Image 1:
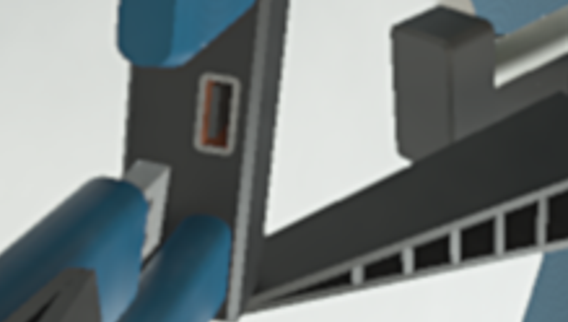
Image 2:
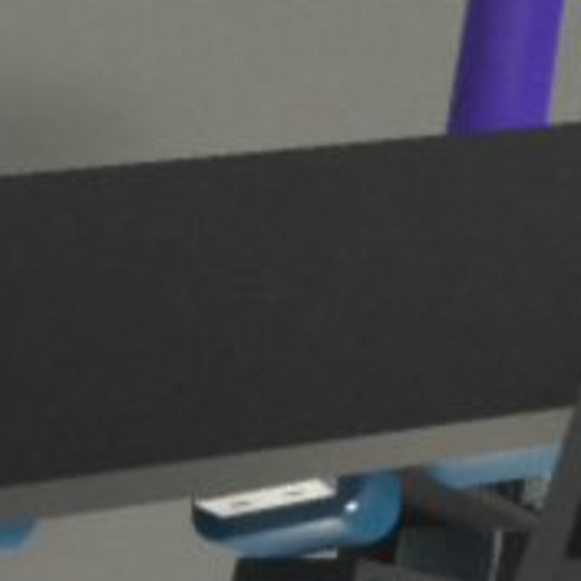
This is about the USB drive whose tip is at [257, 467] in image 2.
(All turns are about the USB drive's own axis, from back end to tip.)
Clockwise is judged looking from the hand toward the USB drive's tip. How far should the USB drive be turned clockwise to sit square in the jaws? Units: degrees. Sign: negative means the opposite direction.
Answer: -13
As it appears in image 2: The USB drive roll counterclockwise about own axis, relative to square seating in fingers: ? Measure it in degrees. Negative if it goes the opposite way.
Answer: +13
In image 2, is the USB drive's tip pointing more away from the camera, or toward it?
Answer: toward
